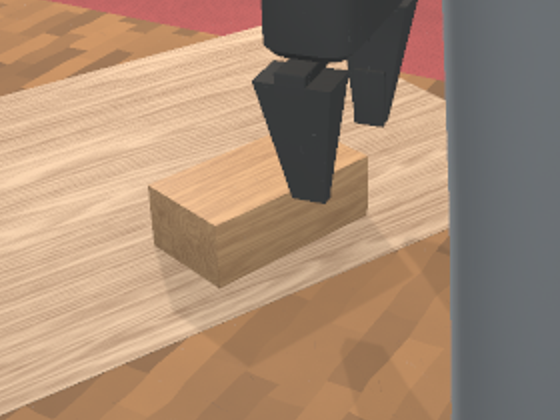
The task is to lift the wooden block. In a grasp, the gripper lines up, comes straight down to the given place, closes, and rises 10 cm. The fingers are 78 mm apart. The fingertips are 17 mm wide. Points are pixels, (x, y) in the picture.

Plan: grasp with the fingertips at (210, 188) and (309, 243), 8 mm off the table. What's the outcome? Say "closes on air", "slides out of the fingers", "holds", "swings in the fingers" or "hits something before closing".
holds
